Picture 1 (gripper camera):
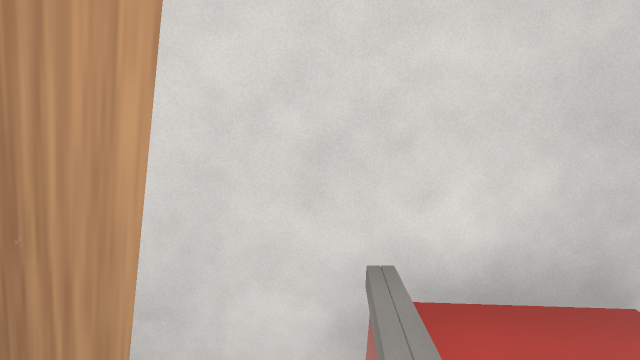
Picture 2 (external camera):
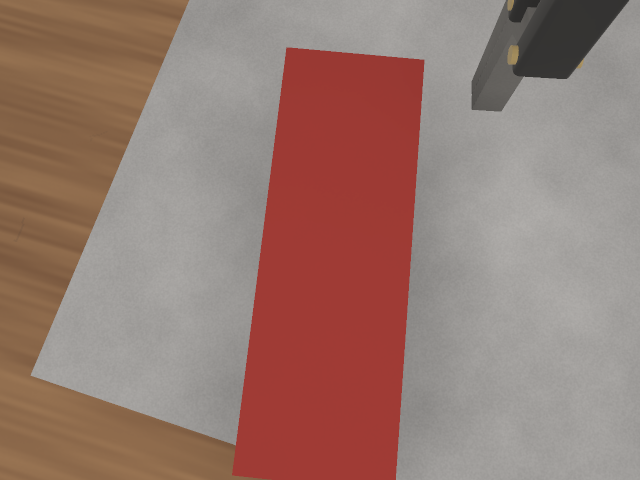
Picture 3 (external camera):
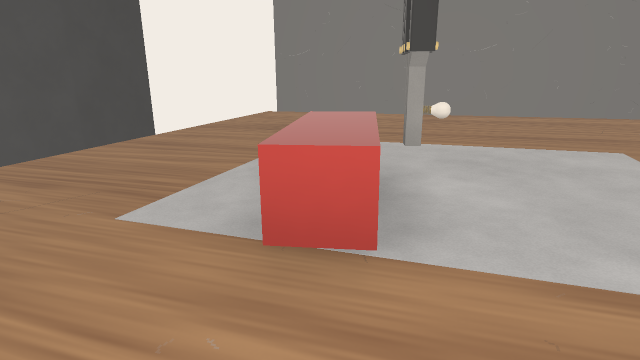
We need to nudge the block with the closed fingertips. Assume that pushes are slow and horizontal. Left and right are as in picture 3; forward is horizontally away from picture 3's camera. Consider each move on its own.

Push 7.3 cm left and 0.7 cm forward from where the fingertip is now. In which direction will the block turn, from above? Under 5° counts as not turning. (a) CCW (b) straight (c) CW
a

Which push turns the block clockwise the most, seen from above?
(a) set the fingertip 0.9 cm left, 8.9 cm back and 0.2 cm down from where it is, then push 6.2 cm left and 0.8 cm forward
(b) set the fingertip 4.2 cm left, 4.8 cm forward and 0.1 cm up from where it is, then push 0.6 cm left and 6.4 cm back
(a)

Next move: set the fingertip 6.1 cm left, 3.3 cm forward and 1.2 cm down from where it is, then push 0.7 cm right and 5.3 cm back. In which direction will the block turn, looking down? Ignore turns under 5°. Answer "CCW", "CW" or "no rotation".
no rotation

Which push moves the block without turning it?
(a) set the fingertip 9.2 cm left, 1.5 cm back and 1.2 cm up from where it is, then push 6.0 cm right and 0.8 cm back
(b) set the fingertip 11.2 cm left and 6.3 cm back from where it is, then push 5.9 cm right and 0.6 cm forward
(b)

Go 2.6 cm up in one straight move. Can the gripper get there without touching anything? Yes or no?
Yes

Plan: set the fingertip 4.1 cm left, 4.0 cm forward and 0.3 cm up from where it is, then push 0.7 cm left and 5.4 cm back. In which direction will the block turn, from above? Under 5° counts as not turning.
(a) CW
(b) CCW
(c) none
c

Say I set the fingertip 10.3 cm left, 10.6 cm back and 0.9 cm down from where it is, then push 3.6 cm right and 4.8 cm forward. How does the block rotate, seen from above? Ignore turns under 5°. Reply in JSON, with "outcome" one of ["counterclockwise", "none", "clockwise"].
{"outcome": "none"}

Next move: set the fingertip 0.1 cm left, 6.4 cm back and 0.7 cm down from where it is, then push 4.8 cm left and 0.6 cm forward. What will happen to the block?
It slides along with almost no turn.

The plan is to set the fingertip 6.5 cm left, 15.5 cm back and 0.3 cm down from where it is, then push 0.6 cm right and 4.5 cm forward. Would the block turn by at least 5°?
No.

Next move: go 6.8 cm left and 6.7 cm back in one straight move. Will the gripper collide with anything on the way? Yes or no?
Yes
